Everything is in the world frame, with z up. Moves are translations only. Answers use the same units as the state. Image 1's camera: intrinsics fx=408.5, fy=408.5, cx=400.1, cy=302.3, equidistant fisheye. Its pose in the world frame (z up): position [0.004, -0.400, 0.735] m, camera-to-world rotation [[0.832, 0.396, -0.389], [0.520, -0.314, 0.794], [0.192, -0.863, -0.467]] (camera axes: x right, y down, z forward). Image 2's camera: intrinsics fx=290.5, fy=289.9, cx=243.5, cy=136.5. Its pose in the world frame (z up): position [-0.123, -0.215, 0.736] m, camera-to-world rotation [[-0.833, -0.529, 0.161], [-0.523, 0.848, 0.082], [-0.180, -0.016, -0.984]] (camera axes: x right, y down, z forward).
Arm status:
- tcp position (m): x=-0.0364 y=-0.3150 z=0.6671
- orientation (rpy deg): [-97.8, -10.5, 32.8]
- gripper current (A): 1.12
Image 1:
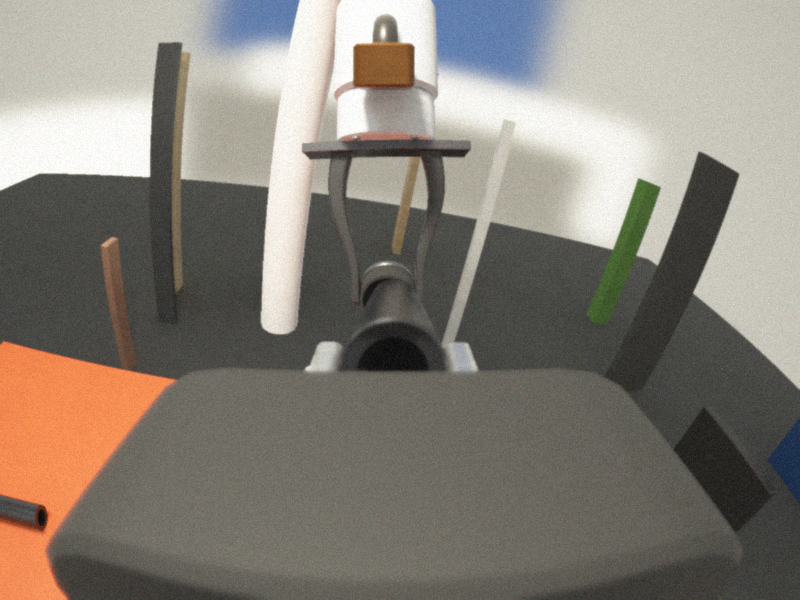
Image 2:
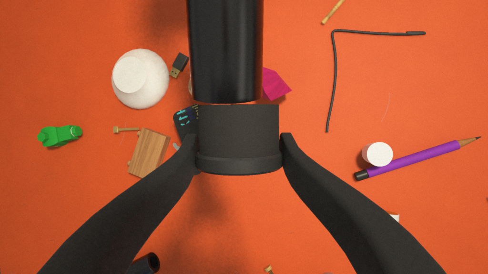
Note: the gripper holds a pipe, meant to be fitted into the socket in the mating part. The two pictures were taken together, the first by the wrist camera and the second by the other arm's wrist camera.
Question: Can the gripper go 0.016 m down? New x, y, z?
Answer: x=-0.0364 y=-0.3150 z=0.6511
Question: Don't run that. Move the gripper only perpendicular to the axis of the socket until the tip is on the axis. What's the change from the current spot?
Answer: x=-0.0036 y=-0.0024 z=-0.0014
